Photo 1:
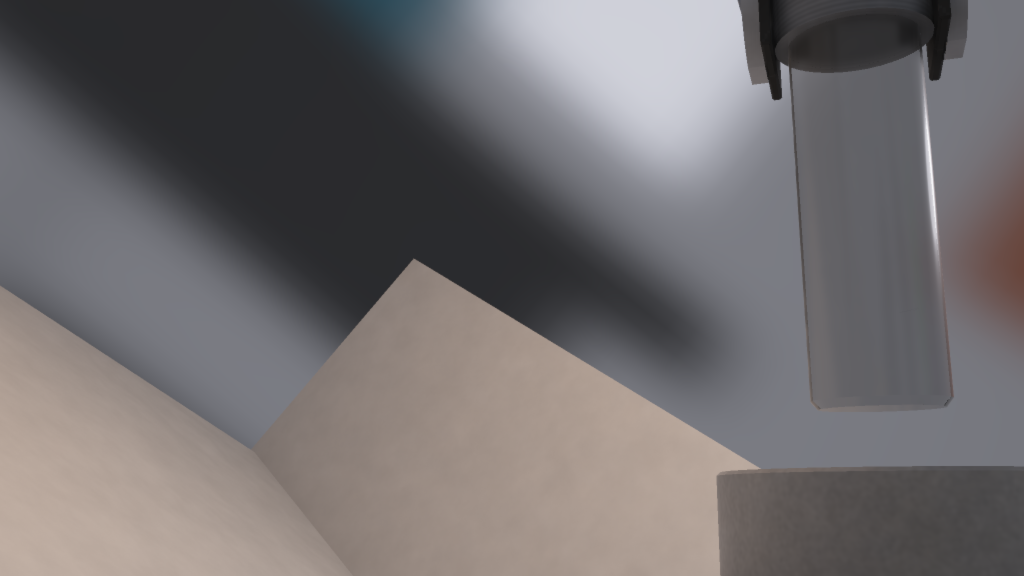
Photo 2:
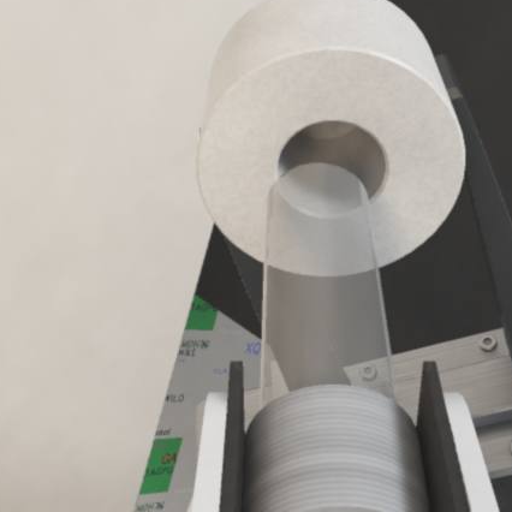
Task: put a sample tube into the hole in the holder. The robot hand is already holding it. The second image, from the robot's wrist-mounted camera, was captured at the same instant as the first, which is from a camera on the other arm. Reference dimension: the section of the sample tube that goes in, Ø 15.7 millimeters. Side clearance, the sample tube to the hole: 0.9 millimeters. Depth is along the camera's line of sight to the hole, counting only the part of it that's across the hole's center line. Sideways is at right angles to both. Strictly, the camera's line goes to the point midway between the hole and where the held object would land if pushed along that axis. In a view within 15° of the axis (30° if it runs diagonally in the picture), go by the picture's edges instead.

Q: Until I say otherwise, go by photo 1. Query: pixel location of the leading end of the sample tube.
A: (881, 408)

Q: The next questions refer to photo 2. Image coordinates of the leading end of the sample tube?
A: (316, 202)

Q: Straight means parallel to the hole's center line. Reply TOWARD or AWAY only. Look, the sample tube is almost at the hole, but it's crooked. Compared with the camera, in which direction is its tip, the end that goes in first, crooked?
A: TOWARD

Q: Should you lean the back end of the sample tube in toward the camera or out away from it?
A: toward

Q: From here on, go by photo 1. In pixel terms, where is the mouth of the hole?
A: (909, 472)

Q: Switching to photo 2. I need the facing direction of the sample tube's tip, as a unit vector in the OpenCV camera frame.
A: [0.00, -0.53, 0.85]

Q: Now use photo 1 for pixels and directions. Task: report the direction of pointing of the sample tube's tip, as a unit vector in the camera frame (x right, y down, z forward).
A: [0.01, 0.98, -0.18]

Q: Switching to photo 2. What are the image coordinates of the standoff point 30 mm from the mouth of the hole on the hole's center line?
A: (343, 291)

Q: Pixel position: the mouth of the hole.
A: (331, 171)

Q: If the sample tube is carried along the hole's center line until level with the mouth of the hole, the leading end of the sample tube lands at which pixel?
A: (315, 177)

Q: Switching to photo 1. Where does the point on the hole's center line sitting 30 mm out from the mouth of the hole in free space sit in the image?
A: (889, 221)

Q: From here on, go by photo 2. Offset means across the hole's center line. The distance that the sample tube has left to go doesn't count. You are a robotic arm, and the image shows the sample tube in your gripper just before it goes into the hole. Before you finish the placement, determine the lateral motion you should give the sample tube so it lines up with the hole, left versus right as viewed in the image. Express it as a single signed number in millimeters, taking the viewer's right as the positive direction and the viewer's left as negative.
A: +3 mm

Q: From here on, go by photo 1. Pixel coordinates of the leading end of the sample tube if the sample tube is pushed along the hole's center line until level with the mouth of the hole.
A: (885, 472)

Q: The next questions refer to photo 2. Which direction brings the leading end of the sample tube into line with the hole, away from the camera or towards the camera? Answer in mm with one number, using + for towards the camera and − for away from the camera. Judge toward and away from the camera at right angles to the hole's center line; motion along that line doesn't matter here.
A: 1

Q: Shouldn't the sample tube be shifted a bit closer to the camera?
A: Yes

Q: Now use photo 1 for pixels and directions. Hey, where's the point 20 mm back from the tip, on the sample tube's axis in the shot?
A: (868, 241)

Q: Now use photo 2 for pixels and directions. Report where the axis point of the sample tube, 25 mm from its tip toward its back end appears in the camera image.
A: (323, 314)
